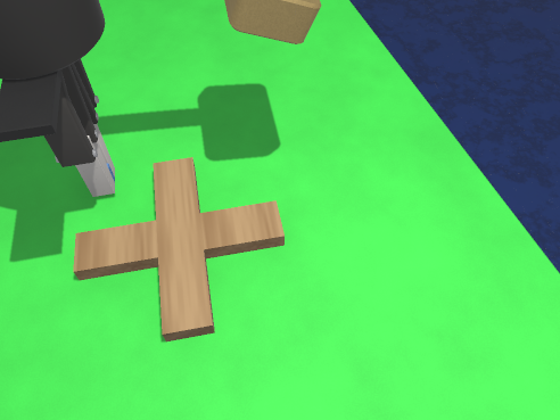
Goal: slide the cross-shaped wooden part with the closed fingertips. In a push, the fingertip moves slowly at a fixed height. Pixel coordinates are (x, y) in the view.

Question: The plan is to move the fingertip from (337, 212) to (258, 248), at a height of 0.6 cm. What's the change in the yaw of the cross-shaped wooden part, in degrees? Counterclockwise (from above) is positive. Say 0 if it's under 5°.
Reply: -6

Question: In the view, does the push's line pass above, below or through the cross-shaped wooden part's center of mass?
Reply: Below it

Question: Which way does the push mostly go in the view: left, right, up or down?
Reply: left
